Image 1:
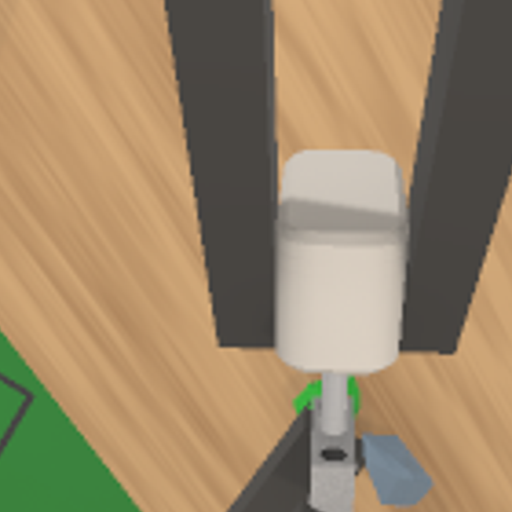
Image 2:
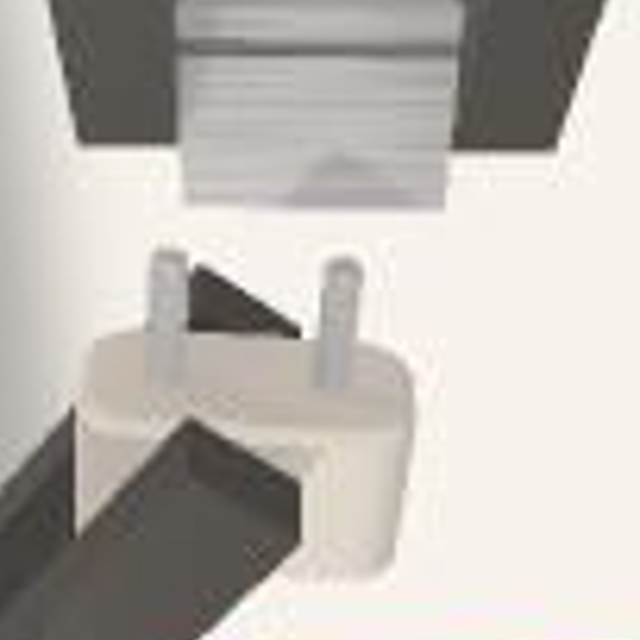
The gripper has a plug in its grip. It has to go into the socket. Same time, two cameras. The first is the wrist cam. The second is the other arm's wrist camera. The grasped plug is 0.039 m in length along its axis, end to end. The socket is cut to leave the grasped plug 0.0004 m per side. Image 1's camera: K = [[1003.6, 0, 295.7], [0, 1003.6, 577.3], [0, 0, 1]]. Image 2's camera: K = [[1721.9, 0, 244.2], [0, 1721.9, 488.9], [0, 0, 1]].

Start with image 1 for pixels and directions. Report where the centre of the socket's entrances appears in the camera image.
(333, 429)

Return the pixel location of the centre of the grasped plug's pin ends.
(333, 402)

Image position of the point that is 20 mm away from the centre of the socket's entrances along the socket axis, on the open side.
(337, 332)

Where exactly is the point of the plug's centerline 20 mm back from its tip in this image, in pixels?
(338, 300)

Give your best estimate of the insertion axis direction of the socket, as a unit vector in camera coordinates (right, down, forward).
[-0.02, 0.79, 0.61]

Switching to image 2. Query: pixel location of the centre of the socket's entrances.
(312, 189)

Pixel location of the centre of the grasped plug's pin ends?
(257, 260)

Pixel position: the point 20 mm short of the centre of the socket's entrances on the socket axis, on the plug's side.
(307, 343)

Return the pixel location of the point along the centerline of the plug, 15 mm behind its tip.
(248, 371)

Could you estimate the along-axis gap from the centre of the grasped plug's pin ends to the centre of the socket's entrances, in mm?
8.8 mm

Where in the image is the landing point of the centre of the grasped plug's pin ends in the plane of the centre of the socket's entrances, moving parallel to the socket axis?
(257, 189)

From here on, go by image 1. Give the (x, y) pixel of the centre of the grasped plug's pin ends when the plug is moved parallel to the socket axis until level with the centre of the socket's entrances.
(331, 444)

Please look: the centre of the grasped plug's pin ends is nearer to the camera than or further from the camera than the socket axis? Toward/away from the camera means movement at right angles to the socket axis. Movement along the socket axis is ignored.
nearer

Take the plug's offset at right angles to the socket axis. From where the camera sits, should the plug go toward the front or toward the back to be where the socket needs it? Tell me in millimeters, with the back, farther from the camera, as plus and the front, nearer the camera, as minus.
+5.8 mm

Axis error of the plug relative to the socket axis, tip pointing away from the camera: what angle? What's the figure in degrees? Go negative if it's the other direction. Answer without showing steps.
3

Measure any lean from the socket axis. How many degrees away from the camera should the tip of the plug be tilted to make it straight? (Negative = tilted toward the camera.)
-3°
